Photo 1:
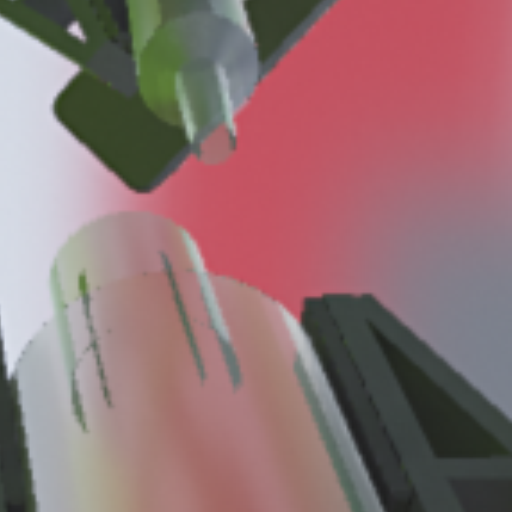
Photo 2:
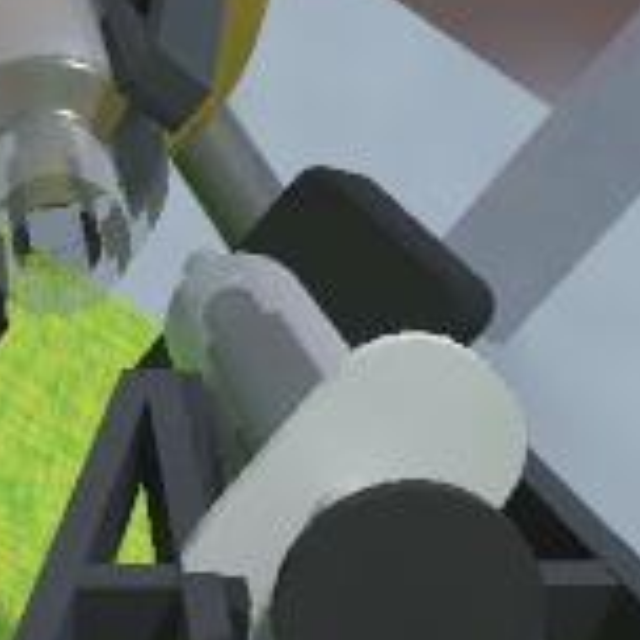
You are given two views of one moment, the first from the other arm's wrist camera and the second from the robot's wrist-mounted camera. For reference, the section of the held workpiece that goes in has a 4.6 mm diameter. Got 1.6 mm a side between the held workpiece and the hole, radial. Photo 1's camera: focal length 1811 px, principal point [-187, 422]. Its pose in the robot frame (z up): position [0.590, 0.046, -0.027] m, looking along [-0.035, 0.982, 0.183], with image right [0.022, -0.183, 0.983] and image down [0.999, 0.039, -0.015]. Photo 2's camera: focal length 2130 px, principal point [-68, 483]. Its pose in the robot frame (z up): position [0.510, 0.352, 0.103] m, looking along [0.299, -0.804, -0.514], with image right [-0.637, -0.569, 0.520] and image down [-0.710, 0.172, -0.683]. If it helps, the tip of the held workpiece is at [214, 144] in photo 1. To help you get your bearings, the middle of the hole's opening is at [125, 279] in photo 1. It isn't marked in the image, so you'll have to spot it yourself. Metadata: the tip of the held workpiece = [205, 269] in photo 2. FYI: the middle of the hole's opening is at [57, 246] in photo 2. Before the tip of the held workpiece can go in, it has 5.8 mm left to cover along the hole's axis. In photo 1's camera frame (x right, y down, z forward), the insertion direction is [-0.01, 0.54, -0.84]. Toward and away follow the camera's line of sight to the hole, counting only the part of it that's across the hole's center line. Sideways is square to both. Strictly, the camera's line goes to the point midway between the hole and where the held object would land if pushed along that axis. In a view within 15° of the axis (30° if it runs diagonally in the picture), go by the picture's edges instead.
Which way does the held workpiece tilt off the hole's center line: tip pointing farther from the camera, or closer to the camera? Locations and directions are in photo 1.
closer
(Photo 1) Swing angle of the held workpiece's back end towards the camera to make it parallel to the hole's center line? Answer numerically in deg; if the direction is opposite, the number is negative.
+6
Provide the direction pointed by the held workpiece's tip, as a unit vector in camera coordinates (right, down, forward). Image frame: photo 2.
[-0.01, -0.31, 0.95]
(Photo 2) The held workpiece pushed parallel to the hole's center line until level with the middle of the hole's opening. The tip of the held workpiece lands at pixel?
[197, 247]
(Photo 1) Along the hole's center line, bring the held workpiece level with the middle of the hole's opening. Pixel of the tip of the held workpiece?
[226, 173]
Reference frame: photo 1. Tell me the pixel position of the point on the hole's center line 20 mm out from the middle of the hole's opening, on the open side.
[97, 178]
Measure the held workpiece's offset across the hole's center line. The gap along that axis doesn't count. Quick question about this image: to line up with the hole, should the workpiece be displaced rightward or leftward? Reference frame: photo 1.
It should be displaced leftward.
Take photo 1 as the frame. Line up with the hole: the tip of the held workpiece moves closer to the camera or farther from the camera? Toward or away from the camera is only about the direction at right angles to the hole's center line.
farther
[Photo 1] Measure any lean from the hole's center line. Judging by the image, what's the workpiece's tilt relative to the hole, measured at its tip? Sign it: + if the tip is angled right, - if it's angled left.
-4°
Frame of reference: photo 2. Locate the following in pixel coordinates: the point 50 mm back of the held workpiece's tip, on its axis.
[308, 444]
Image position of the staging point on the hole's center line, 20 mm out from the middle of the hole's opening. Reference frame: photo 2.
[70, 329]
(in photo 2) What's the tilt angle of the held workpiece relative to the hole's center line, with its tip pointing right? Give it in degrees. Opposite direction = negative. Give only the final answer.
-2
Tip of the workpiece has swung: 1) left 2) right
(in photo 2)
1
